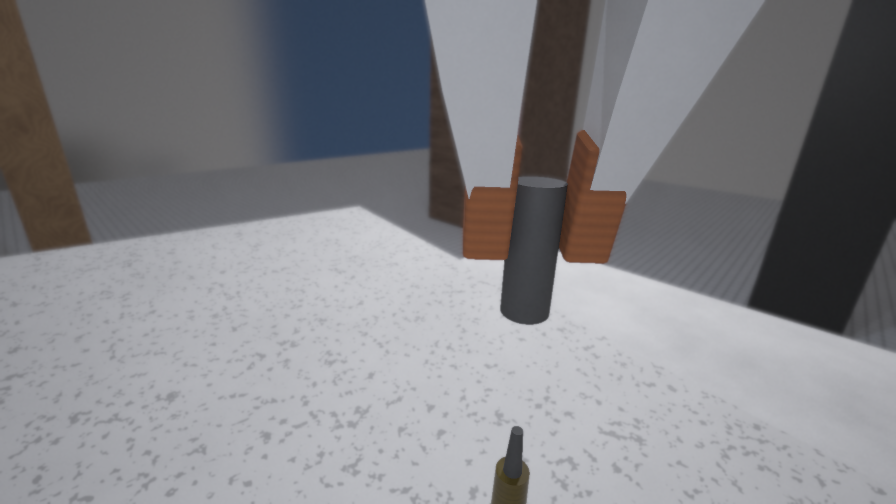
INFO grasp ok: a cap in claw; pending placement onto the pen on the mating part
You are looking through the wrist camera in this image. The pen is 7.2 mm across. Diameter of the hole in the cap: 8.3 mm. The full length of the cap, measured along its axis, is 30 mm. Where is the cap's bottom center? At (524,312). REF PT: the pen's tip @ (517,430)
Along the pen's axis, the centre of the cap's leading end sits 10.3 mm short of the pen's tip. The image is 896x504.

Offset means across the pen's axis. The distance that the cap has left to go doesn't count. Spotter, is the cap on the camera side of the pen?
No
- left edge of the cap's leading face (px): (499,309)
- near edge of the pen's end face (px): (516,434)
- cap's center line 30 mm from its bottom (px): (538,182)
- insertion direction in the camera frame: [-0.03, 0.93, 0.37]
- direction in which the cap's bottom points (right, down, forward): [-0.03, 0.93, 0.37]
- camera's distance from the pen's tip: 8.0 cm
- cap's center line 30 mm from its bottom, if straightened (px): (538,182)
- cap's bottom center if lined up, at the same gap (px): (522,384)
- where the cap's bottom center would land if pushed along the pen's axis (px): (520,350)
